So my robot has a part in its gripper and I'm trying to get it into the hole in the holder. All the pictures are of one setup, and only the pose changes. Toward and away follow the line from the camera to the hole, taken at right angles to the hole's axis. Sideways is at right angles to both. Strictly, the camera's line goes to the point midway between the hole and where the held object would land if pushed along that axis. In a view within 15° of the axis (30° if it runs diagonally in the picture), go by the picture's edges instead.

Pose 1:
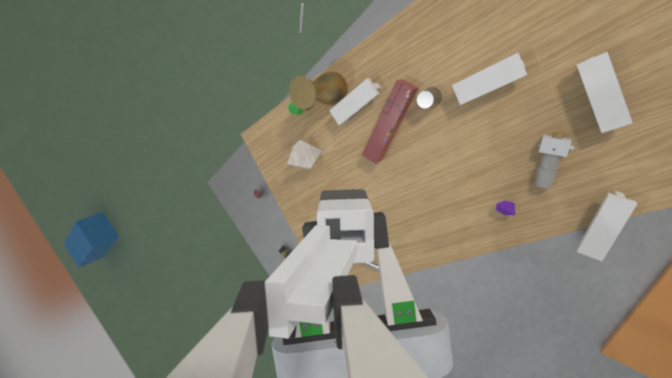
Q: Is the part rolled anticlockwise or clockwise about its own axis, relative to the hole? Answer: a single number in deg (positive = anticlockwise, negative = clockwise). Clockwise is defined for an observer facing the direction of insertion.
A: 0.0
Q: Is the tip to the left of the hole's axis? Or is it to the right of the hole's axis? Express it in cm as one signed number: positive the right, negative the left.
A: -0.63
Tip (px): (336, 245)

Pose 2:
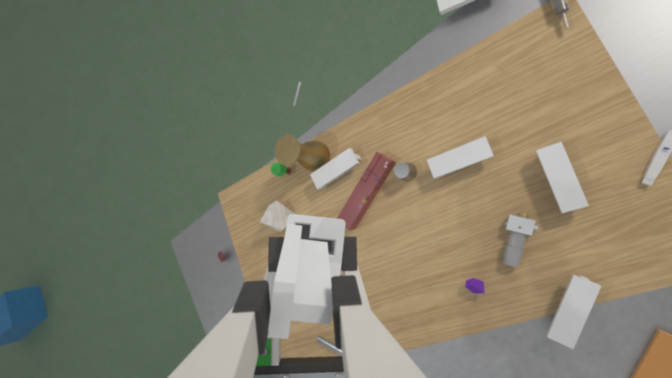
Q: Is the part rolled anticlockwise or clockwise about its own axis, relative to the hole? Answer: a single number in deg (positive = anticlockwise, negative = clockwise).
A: -1.5
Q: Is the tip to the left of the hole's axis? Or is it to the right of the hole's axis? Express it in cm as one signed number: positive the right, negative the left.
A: -0.50
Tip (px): (306, 246)

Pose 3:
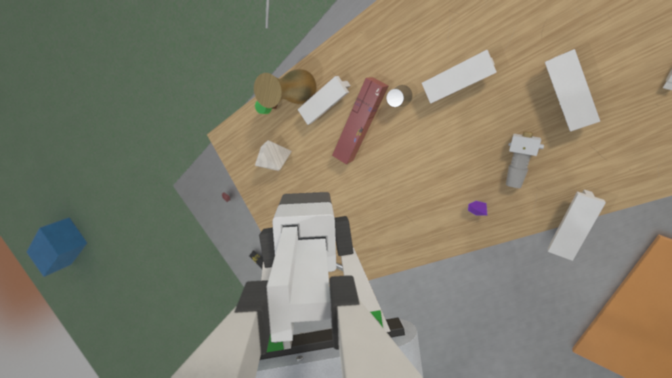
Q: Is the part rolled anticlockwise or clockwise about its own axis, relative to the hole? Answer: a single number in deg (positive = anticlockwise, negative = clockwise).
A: 0.0
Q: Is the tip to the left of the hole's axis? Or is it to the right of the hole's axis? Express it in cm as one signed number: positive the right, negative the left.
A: 0.00
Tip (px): (305, 246)

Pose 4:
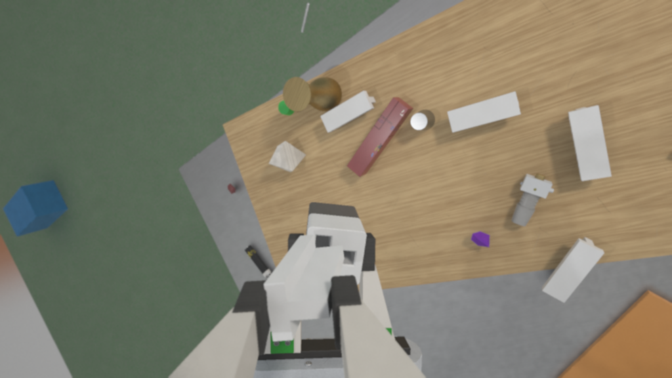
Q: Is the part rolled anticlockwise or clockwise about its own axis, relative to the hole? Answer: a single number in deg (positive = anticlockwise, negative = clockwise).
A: 14.4
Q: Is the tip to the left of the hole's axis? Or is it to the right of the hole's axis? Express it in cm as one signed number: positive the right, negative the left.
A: -0.71
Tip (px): (323, 253)

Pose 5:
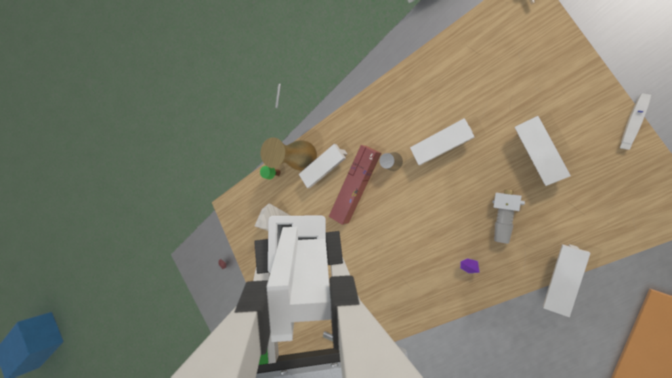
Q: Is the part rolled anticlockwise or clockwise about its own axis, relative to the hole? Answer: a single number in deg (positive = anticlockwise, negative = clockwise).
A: 2.7
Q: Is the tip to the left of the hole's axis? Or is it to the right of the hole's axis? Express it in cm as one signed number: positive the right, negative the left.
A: 0.59
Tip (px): (305, 246)

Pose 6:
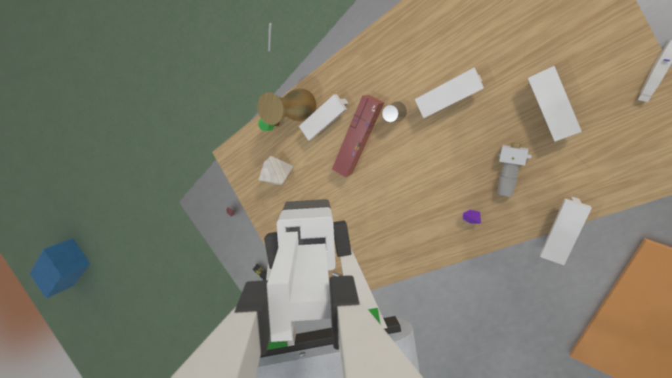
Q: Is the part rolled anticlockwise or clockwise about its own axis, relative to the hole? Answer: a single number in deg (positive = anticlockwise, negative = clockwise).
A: -0.7
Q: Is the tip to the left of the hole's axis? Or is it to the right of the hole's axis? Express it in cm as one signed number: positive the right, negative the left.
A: -0.04
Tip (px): (305, 251)

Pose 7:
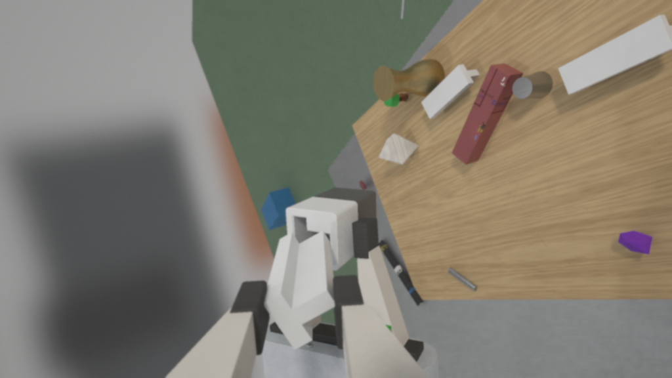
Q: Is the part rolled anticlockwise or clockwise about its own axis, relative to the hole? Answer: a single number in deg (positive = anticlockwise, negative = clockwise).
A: 27.5
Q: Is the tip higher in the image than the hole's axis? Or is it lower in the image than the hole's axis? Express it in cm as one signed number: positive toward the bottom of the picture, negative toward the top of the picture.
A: 0.29
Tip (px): (308, 245)
